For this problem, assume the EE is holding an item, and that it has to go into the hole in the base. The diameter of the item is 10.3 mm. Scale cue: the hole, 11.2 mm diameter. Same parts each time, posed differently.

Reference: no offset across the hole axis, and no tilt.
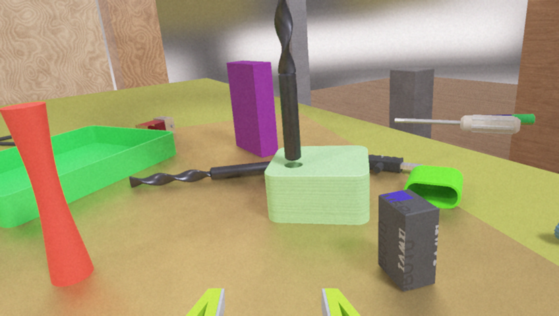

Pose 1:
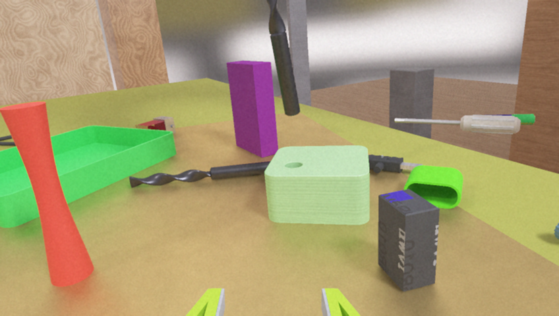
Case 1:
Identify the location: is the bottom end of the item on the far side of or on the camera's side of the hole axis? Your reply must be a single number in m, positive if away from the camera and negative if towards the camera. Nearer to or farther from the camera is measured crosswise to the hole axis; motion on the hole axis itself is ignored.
+0.0237

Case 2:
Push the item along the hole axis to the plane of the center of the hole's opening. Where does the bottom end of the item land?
(295, 152)

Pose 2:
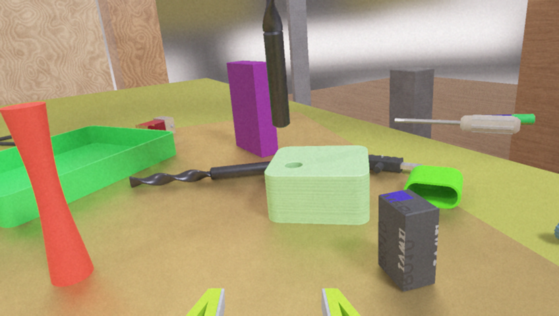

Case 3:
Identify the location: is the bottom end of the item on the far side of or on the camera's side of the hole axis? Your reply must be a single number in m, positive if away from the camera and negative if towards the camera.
-0.0103

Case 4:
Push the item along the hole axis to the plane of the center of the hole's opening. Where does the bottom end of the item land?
(285, 171)

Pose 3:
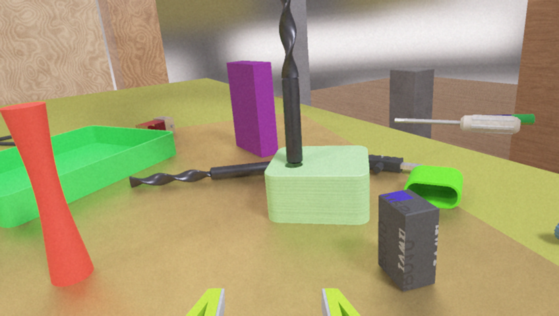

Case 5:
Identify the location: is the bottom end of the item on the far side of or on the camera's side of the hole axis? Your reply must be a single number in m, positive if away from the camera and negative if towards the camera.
+0.0031

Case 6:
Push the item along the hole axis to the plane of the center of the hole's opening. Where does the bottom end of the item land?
(294, 162)

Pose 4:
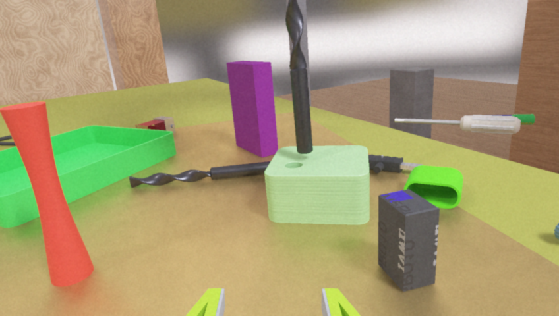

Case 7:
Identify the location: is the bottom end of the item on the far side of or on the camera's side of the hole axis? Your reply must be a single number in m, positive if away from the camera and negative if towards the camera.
+0.0076

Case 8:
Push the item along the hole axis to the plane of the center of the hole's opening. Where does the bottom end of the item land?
(305, 159)

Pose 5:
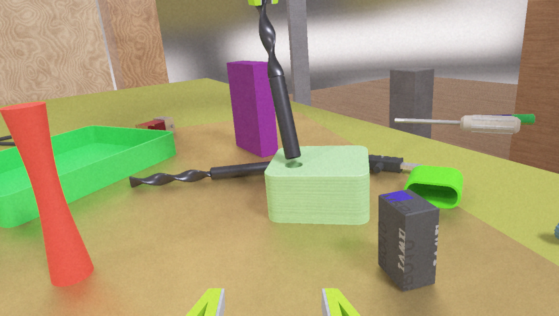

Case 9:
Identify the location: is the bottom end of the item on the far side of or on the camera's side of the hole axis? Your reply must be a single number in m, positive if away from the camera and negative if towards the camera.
+0.0025

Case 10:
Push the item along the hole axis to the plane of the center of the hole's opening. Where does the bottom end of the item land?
(293, 163)

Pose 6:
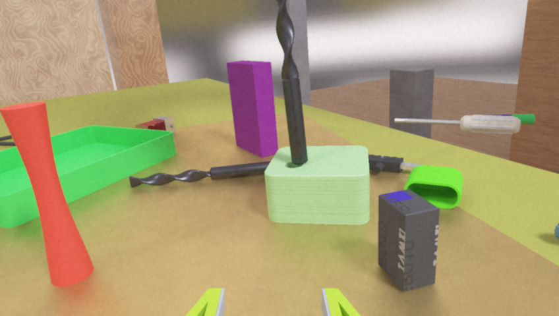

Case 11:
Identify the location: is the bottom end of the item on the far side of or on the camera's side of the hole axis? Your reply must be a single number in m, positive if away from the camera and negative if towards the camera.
+0.0017

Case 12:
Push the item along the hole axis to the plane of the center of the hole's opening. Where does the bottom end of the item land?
(300, 163)

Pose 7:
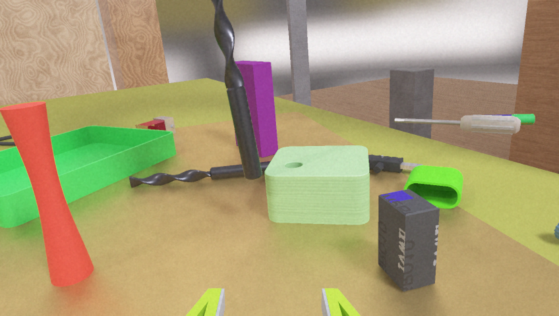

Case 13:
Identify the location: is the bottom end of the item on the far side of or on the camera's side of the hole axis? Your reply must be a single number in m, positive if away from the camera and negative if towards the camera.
-0.0178

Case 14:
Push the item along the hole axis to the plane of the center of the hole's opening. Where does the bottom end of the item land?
(254, 178)
